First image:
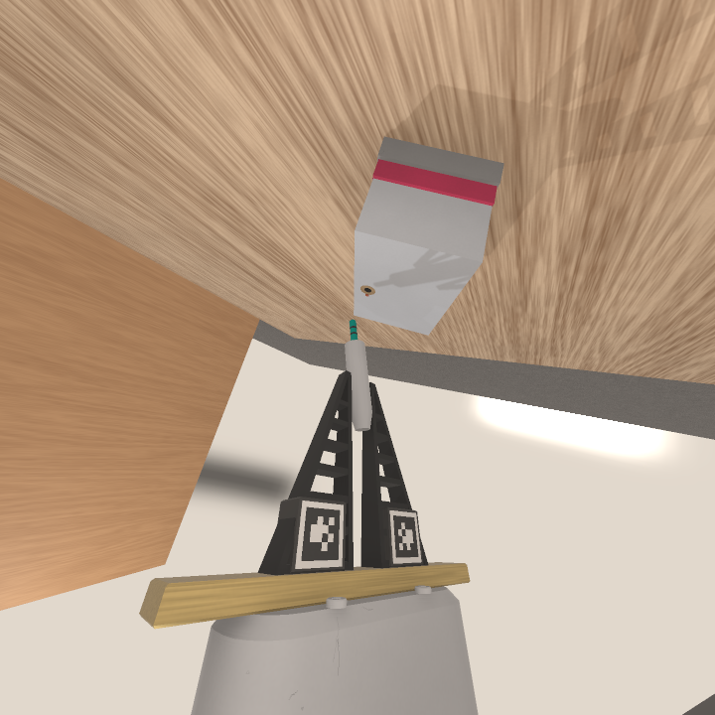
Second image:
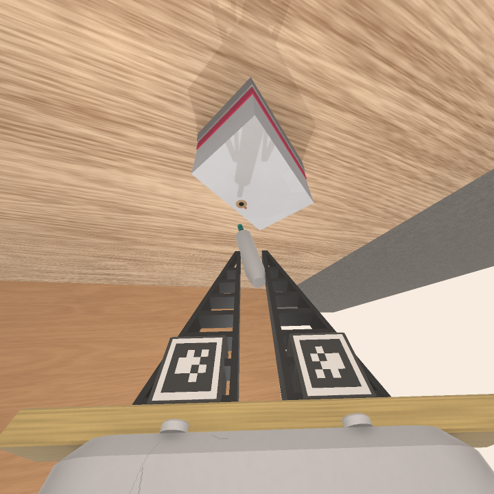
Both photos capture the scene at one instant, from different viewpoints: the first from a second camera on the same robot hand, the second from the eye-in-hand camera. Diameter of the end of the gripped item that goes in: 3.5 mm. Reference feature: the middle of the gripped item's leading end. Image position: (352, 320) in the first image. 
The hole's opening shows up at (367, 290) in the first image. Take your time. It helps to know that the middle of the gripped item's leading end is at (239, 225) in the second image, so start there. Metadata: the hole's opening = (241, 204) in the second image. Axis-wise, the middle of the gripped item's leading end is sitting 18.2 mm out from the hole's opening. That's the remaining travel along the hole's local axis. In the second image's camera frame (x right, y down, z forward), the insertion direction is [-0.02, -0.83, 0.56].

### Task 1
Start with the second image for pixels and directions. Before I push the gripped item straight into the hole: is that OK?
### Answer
Not yet. Swing the gripped item's back end 9 deg to the left and 21 deg away from the viewer, pivoting on its tip. Move the gripped item 1.2 mm to the right and 3.1 mm toward the viewer. Then push it straight in.
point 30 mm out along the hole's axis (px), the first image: (351, 342)
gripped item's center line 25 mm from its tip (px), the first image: (356, 365)
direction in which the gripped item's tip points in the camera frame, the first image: [-0.08, -0.89, 0.44]
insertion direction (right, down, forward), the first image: [0.28, -0.92, 0.29]
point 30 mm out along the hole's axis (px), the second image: (241, 236)
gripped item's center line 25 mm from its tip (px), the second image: (246, 246)
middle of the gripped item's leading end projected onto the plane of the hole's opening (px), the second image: (239, 207)
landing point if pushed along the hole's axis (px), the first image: (362, 290)
